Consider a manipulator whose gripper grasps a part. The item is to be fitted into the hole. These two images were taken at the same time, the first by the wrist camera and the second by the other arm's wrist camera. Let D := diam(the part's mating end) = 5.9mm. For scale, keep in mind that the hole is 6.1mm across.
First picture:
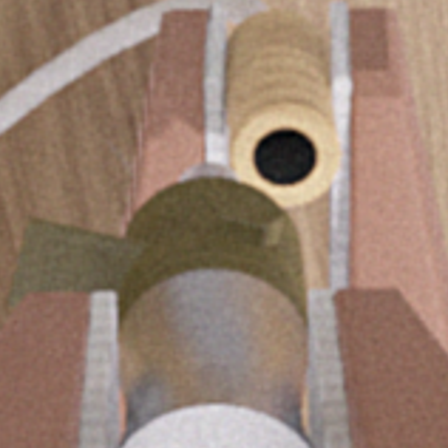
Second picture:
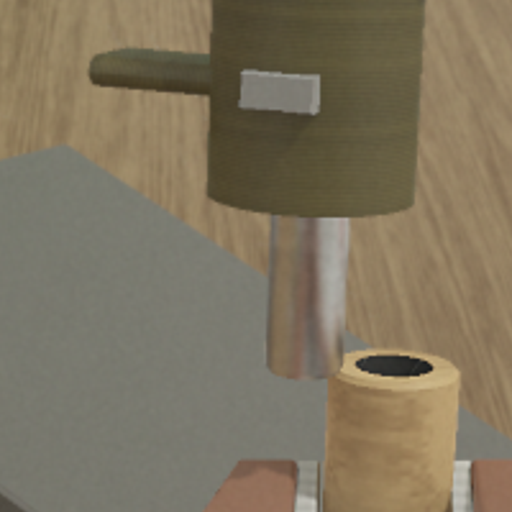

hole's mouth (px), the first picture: (285, 157)
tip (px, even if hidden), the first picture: (209, 188)
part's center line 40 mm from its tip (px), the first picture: (214, 433)
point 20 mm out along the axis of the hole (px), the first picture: (295, 263)
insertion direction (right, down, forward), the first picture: [0.02, -0.39, 0.92]
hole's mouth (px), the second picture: (394, 365)
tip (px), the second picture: (304, 370)
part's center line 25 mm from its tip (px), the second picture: (317, 33)
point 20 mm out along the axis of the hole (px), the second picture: (408, 105)
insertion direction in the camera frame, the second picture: [-0.05, 0.97, 0.25]
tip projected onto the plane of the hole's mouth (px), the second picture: (304, 371)
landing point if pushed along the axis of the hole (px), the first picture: (209, 187)
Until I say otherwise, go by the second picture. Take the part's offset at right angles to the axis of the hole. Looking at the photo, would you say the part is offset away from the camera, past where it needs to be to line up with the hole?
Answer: No
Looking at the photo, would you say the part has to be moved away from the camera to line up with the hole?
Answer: Yes
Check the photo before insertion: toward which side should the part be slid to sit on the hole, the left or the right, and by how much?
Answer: The right, 6.8 mm
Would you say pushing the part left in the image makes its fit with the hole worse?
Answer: Yes
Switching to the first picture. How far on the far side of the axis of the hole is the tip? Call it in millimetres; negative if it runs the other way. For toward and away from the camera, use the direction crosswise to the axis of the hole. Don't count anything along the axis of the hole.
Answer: 2.6
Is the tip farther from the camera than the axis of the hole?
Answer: yes
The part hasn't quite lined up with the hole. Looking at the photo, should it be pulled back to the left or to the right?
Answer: It should be pulled back to the right.
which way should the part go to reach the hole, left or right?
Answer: right
